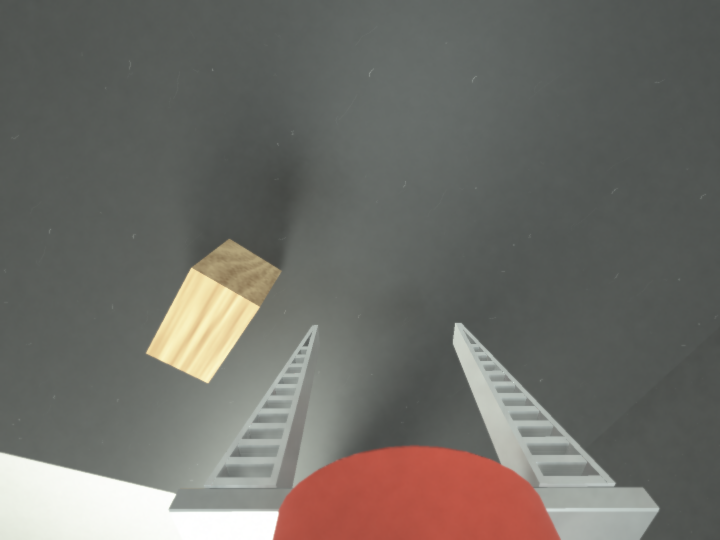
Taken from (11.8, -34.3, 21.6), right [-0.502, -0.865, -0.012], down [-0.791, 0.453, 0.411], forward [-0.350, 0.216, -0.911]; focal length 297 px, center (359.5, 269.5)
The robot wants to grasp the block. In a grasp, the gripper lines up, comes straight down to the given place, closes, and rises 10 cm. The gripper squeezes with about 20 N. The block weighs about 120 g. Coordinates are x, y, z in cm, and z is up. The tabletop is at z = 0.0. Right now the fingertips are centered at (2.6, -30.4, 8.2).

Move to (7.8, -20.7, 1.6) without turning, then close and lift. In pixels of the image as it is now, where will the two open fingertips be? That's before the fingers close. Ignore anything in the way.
(186, 285) and (283, 283)

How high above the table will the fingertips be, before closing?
1.6 cm

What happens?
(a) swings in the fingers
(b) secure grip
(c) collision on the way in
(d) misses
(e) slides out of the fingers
b

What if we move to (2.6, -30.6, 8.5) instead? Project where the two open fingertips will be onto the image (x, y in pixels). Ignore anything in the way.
(320, 337) and (458, 335)

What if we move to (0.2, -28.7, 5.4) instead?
(322, 345) and (432, 344)
